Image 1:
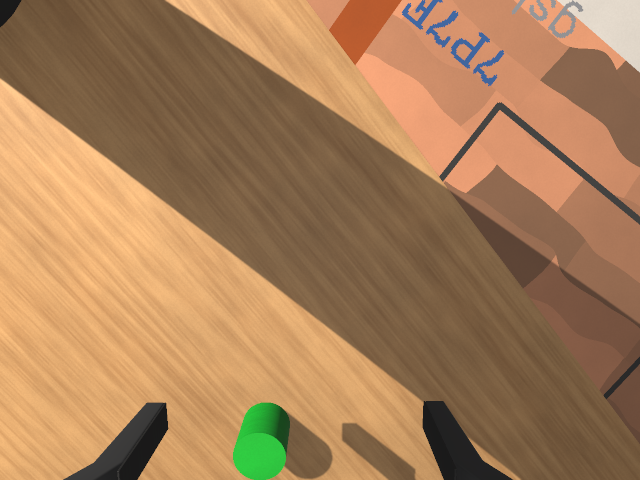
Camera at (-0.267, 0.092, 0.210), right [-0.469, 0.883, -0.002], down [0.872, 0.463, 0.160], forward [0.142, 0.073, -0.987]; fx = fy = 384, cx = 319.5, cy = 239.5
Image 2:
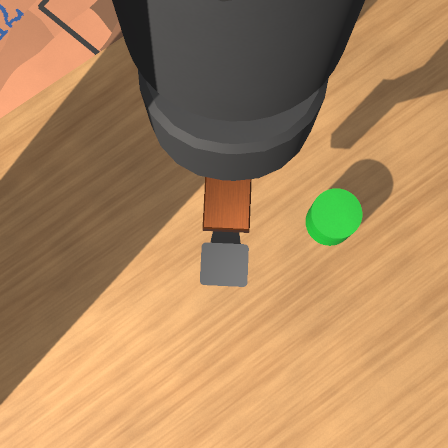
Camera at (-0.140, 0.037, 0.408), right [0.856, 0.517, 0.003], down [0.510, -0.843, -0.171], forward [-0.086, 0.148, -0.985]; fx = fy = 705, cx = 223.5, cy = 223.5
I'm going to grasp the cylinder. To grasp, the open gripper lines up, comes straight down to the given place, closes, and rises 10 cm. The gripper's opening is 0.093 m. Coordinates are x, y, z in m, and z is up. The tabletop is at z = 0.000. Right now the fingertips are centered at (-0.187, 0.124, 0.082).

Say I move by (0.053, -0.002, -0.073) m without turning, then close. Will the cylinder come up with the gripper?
No.

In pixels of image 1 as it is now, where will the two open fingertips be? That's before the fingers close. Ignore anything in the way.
(177, 411) and (339, 410)

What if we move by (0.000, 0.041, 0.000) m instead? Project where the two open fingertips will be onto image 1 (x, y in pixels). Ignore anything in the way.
(268, 463) and (518, 462)

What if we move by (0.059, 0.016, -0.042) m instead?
(181, 473) and (368, 472)

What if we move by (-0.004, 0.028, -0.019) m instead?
(250, 408) and (472, 407)

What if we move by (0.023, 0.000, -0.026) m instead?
(168, 422) and (380, 421)

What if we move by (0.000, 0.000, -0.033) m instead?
(196, 370) and (403, 369)

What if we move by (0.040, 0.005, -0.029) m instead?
(166, 452) and (371, 451)

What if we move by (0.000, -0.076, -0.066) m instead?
(83, 274) and (262, 273)

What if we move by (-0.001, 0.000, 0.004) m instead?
(164, 420) and (427, 418)
